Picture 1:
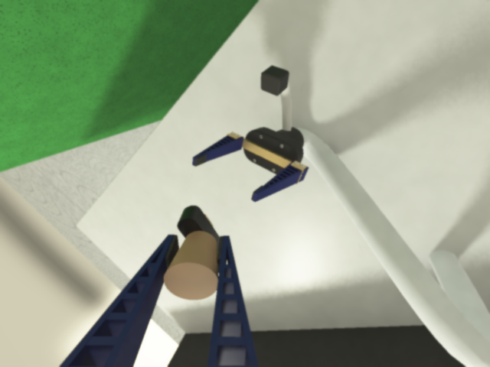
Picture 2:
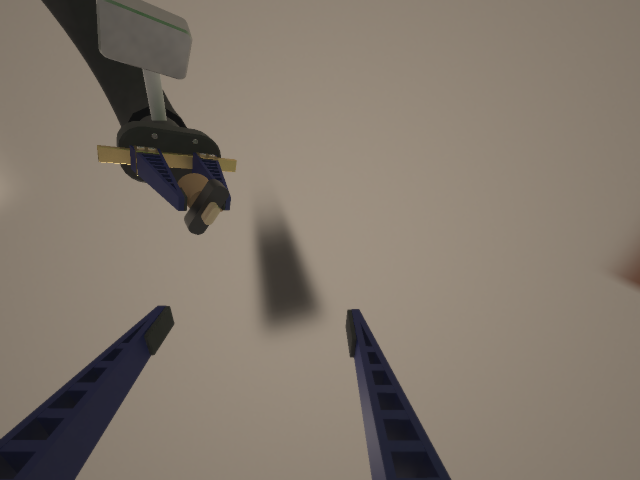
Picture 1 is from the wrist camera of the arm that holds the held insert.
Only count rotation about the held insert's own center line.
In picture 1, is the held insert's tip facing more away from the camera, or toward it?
Away
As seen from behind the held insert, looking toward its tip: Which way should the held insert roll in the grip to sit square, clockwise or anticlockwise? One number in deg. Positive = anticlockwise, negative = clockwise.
-28
